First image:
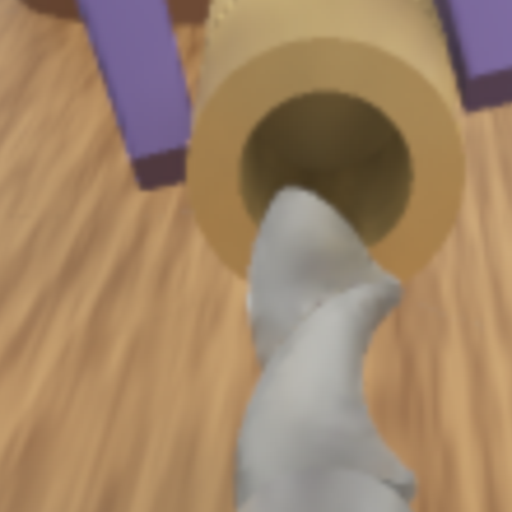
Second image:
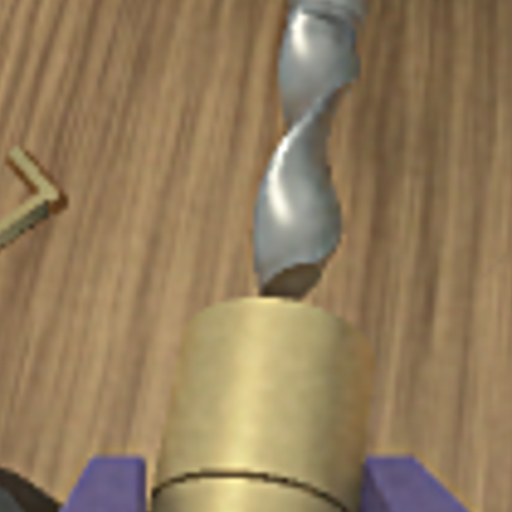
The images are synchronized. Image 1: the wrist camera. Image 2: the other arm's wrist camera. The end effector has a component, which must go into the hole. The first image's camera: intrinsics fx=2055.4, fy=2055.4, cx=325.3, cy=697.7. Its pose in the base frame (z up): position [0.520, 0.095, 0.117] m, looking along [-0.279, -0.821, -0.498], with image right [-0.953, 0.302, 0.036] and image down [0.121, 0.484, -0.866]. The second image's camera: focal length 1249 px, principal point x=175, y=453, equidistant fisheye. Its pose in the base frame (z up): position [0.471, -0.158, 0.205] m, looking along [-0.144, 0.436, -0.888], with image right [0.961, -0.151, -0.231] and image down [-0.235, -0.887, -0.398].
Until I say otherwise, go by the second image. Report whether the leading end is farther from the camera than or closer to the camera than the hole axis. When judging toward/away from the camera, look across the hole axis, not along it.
Farther
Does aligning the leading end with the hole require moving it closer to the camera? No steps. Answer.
Yes
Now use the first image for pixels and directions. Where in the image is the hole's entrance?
x=325, y=177
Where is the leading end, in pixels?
x=325, y=248
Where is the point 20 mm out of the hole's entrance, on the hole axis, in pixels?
x=326, y=266
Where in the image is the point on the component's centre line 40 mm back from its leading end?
x=325, y=474
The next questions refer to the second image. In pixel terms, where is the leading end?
x=289, y=286
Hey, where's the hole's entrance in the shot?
x=277, y=354
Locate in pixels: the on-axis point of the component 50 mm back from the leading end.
x=324, y=32
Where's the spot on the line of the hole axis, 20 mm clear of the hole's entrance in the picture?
x=295, y=231
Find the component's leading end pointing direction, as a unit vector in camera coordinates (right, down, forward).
[-0.16, 0.88, -0.45]
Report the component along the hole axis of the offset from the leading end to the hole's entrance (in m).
0.012 m
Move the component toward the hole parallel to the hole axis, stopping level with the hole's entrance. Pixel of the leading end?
x=279, y=361
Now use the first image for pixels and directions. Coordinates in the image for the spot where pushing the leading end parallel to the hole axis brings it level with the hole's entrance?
x=325, y=195
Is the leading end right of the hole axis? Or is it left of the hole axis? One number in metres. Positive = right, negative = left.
0.000
